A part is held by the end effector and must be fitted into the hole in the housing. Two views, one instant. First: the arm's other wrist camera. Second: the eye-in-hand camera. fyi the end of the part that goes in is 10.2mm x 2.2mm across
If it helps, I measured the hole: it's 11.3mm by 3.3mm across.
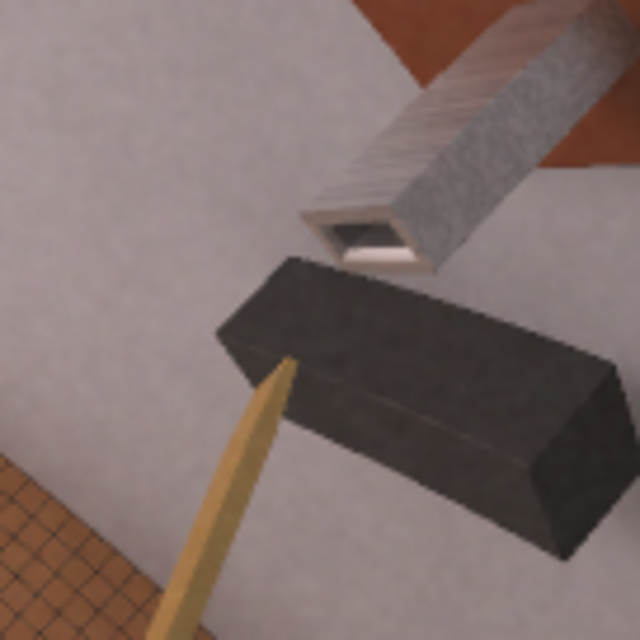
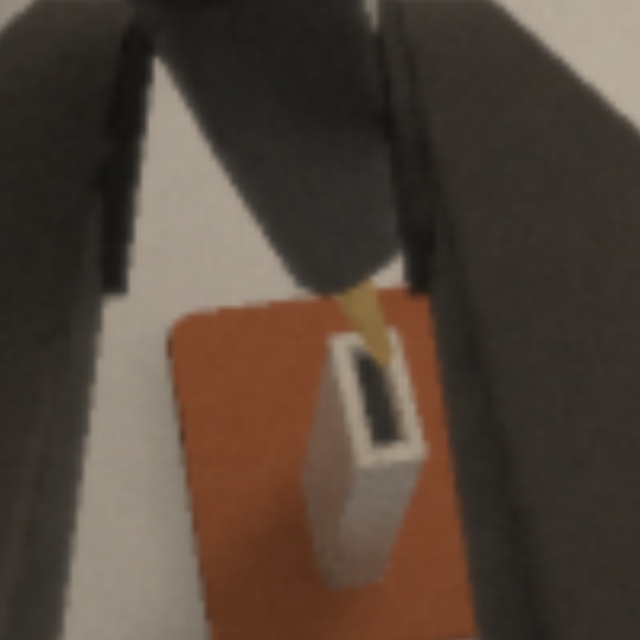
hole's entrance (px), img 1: (364, 241)
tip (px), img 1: (275, 376)
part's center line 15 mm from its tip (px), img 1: (223, 504)
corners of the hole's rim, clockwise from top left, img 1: (324, 230), (387, 227), (407, 252), (343, 253)
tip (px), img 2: (362, 325)
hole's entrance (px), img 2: (377, 395)
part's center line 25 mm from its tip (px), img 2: (346, 285)
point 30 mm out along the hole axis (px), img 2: (410, 274)
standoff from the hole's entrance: 0.017 m
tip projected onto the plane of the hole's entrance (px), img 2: (346, 391)
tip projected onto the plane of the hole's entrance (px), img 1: (379, 267)

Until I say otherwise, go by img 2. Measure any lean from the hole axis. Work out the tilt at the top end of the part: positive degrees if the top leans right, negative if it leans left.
-5°

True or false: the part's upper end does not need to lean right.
false

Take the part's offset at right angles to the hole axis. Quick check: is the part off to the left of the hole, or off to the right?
It's off to the left.

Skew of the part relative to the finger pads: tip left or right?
right

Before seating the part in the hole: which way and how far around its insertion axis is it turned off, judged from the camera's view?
counterclockwise 22°

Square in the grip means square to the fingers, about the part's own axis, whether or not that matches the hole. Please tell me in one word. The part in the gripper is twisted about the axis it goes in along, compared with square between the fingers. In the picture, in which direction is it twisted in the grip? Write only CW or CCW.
CCW

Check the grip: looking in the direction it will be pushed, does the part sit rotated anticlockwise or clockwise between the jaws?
It sits rotated anticlockwise between the jaws.

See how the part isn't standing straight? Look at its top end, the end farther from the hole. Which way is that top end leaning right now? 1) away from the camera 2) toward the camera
2

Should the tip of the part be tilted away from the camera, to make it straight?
No

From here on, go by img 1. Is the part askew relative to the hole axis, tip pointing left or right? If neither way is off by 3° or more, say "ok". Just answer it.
left

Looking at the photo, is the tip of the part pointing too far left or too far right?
It's pointing too far left.

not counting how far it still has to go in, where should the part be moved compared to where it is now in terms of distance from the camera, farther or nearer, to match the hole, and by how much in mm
nearer, 2 mm

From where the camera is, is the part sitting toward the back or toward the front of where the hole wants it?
back
